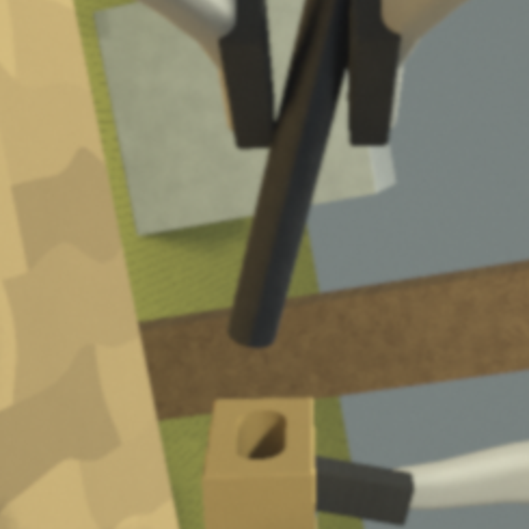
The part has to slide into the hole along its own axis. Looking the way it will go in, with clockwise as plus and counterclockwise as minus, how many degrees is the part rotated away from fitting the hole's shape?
+4.3°
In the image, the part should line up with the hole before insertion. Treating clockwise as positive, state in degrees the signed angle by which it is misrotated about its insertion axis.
+4.3°
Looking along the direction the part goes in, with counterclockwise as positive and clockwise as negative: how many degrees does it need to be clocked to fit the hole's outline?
4.3°
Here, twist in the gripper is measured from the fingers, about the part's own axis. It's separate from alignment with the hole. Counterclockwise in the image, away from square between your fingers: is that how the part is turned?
No
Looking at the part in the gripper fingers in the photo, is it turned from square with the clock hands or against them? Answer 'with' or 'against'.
with
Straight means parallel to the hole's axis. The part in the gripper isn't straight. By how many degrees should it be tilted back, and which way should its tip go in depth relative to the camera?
11.1°, tip toward the camera
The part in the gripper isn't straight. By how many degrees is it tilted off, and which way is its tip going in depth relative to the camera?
11.1°, tip away from the camera
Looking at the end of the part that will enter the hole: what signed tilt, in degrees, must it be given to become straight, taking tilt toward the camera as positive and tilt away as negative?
11.1°
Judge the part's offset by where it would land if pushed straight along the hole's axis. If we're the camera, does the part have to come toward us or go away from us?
away from us
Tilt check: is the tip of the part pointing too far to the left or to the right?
left
